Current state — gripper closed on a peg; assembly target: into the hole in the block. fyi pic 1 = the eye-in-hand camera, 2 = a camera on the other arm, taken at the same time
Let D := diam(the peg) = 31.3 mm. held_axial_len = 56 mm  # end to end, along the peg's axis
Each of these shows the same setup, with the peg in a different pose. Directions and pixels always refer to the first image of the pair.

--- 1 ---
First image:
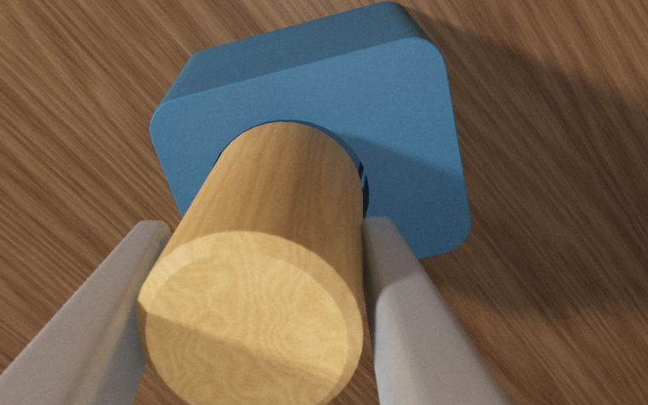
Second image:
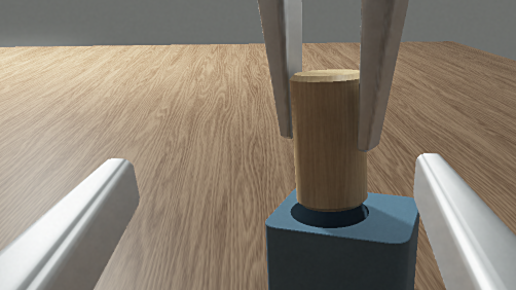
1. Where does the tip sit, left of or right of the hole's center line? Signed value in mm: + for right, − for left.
-0.4
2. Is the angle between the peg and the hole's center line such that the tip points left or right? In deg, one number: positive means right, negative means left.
5
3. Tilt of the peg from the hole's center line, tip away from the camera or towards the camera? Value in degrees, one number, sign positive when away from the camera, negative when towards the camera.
2
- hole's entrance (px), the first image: (289, 197)

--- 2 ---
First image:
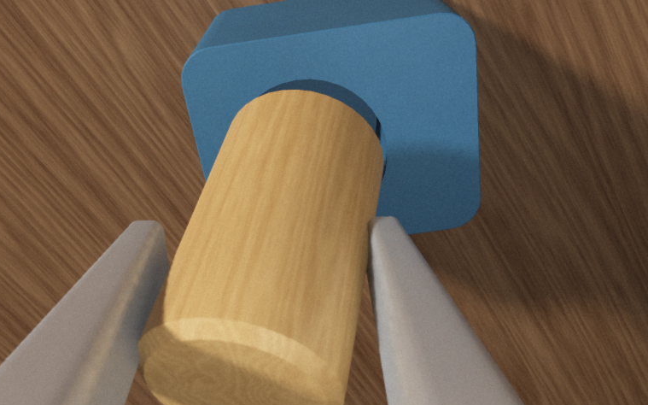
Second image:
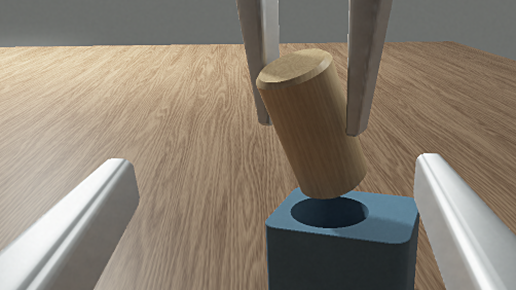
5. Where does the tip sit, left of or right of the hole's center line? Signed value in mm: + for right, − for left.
-0.5
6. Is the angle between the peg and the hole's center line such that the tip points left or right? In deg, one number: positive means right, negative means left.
11
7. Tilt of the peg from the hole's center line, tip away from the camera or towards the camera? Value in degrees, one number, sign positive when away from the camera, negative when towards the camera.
-19
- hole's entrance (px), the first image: (309, 158)

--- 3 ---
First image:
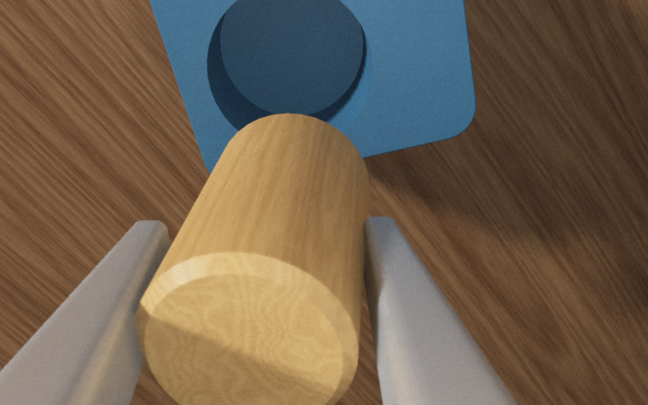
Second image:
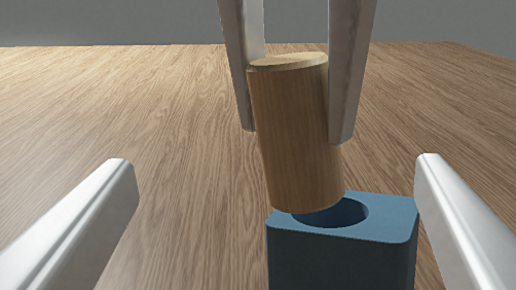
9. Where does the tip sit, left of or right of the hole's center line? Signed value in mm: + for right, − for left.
2.0
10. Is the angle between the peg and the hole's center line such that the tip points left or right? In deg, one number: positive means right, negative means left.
6
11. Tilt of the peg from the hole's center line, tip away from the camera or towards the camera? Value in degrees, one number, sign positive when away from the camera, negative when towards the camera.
-3
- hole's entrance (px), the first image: (290, 71)

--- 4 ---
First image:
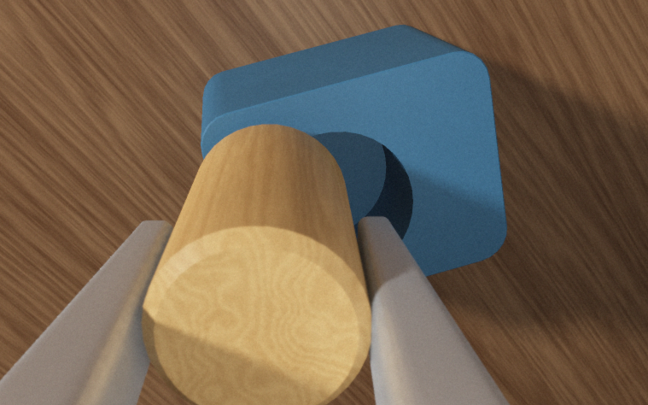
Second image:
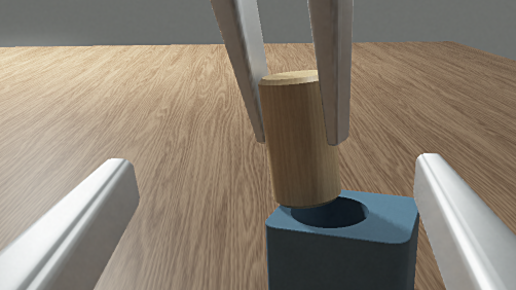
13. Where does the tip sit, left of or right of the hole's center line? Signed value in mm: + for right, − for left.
-12.0
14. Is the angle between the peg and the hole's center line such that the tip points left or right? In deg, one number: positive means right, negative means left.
6
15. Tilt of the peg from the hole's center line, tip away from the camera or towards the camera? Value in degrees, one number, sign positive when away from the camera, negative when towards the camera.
2
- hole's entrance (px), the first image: (335, 210)

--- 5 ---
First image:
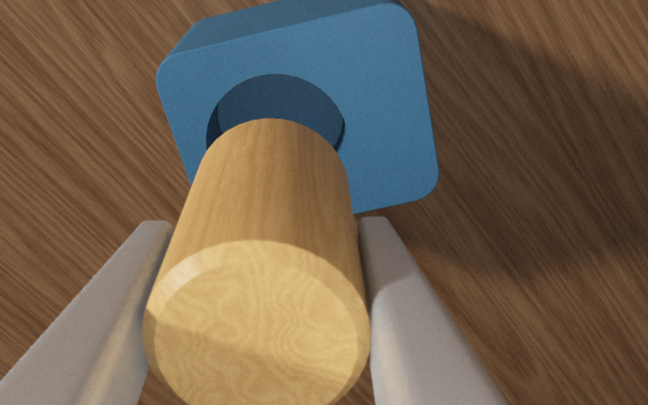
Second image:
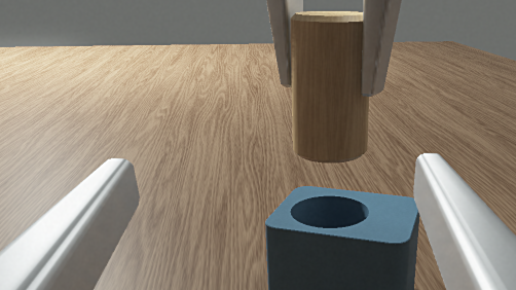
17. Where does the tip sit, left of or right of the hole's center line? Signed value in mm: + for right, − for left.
0.0
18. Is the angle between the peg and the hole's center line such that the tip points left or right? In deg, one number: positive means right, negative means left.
0
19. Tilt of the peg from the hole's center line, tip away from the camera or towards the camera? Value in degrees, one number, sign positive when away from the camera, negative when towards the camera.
0
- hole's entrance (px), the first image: (277, 145)
